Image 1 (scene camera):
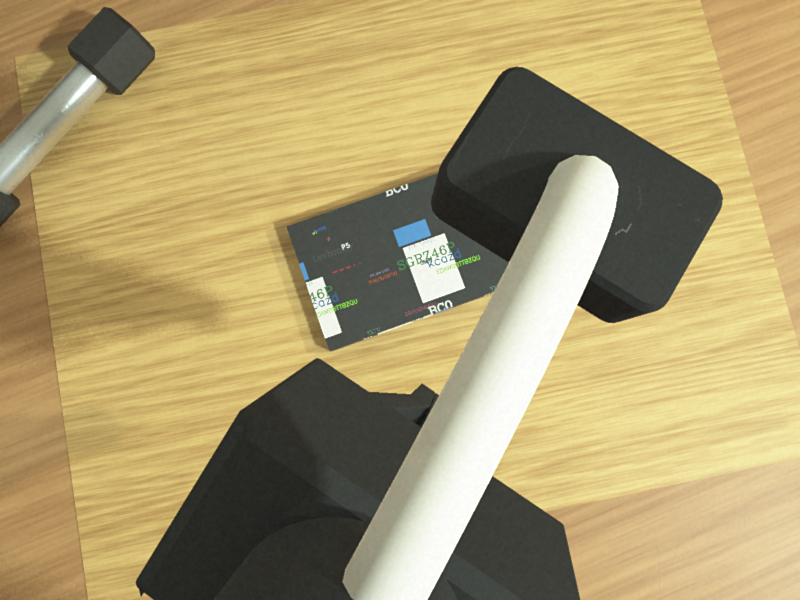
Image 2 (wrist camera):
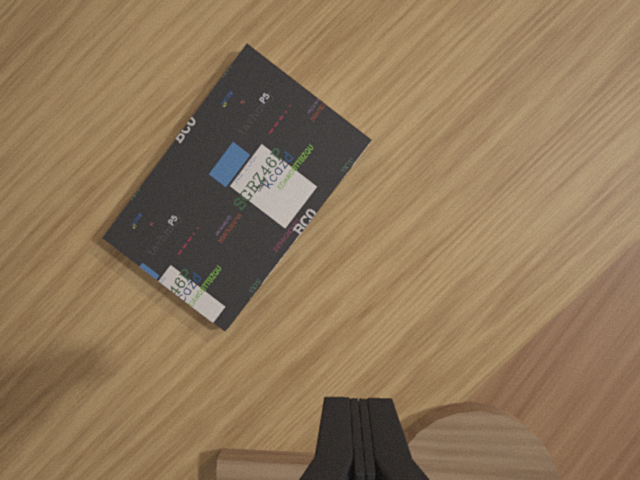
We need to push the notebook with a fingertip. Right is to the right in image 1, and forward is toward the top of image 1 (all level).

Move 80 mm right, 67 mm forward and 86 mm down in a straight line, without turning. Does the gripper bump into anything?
No
